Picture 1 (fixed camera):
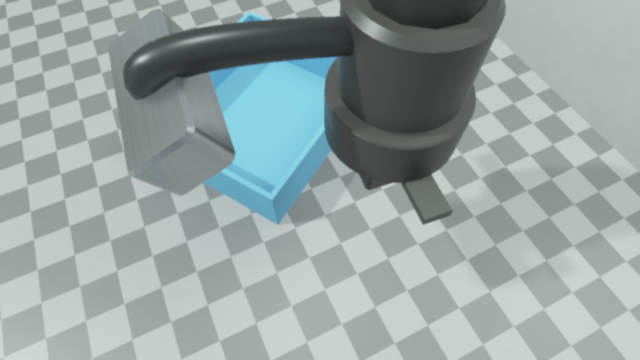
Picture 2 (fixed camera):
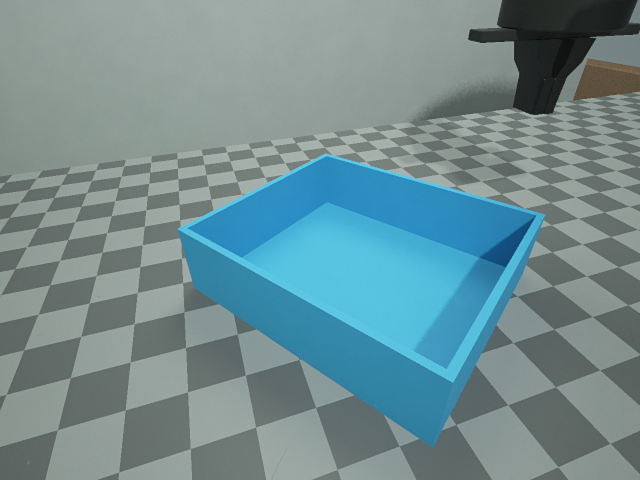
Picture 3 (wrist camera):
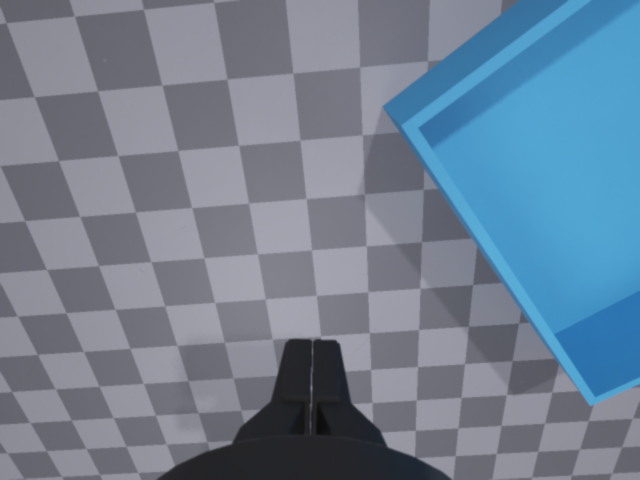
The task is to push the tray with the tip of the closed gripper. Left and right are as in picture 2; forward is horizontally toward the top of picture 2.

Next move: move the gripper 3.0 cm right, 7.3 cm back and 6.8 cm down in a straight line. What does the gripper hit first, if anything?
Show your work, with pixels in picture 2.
Path of the gripper's tip: (532, 109) to (601, 251)
Height above the table: 8.7 cm to 1.9 cm
Nothing is in the way.
Answer: Nothing
